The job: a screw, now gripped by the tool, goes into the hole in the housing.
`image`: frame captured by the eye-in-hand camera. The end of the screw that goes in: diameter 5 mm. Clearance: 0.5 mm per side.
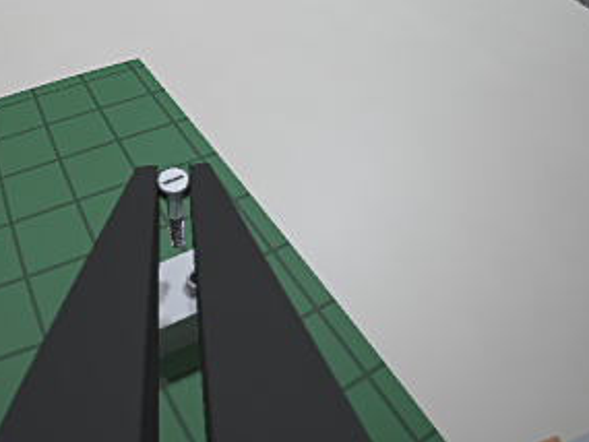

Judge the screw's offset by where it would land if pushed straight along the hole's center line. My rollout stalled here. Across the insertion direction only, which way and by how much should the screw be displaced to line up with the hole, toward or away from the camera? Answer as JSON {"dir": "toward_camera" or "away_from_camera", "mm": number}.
{"dir": "toward_camera", "mm": 9}
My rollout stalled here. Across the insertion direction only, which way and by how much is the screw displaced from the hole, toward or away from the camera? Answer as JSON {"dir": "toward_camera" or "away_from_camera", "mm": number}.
{"dir": "away_from_camera", "mm": 9}
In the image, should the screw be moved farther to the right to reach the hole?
Yes
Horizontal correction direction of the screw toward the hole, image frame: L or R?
R
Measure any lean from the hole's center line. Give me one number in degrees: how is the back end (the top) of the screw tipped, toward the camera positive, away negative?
+6°
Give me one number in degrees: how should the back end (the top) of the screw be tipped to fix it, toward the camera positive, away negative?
-6°
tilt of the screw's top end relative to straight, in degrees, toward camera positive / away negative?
+6°
